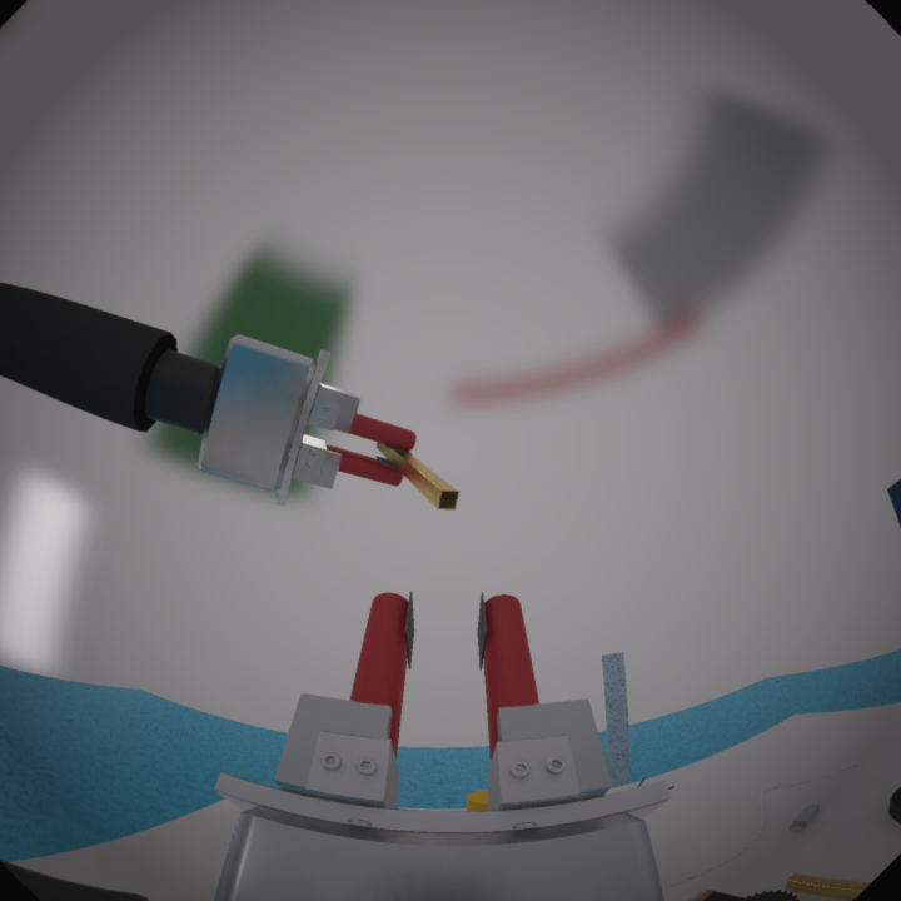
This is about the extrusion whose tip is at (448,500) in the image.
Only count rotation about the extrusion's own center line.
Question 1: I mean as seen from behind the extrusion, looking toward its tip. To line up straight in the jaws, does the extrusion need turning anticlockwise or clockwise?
anticlockwise
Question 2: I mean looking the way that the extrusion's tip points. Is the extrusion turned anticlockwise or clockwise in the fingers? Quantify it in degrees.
clockwise, 10°
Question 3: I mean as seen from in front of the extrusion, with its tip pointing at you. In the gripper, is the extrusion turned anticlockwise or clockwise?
anticlockwise
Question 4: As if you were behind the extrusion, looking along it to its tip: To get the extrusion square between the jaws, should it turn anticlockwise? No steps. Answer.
yes
